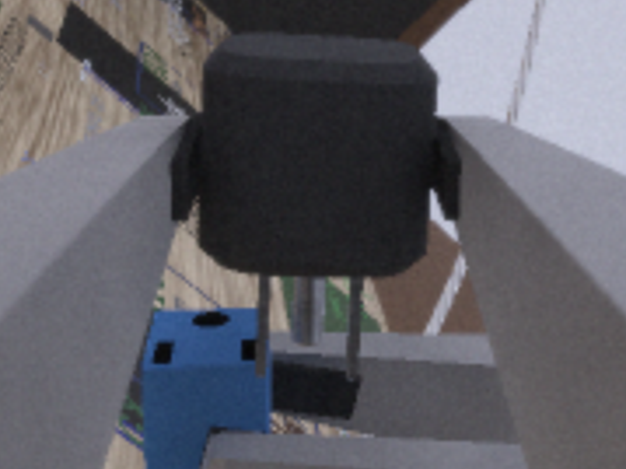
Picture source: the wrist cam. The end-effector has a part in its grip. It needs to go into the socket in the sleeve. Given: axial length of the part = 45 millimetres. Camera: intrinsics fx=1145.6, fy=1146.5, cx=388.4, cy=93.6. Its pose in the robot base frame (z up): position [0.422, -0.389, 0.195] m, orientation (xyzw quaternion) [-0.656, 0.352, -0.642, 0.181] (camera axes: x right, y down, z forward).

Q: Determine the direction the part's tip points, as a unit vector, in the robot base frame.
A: [-0.06, -0.67, -0.74]
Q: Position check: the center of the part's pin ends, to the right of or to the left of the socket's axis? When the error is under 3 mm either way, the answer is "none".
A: right
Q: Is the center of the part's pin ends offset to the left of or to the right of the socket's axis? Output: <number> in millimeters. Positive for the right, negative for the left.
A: 14.4
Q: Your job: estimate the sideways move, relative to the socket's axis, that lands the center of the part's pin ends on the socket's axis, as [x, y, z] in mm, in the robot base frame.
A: [9.0, 10.5, -10.5]
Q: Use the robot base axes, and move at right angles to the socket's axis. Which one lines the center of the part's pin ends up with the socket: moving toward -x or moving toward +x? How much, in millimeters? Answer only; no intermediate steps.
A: 9.0 mm +x
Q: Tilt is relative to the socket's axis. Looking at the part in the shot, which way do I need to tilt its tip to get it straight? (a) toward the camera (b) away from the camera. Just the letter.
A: b
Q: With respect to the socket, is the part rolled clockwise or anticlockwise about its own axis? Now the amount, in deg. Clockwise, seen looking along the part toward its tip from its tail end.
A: 2 deg clockwise
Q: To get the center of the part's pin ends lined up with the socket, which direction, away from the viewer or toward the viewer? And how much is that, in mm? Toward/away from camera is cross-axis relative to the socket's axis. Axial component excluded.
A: 9.6 mm away
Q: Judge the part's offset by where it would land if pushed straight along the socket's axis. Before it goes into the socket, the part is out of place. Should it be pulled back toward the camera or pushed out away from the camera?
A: Pushed out
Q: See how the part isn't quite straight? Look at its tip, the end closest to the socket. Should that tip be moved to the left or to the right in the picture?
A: Right
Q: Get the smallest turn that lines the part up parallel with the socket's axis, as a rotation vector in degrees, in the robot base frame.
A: [-3, -3, 3]
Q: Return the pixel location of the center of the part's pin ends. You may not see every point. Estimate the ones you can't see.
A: (306, 356)
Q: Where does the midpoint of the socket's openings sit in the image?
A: (208, 335)
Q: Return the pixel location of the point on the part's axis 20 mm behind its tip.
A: (313, 223)
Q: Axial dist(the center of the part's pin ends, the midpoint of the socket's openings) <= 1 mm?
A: yes
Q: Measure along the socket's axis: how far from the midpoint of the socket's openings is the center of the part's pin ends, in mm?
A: 0.7 mm
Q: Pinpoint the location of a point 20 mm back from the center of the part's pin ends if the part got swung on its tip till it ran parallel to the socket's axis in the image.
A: (306, 226)
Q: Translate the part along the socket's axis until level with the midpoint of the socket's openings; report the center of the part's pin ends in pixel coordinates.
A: (306, 360)
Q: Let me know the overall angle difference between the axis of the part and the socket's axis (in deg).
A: 5
